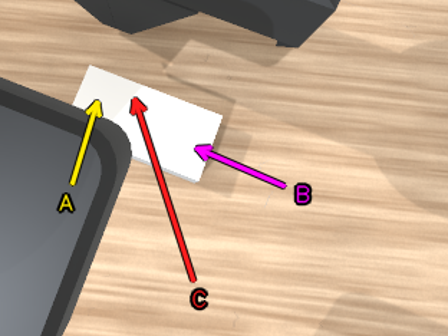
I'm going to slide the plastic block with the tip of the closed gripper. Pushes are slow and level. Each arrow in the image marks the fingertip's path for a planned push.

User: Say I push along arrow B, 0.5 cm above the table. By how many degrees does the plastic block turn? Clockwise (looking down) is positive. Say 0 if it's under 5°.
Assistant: 0
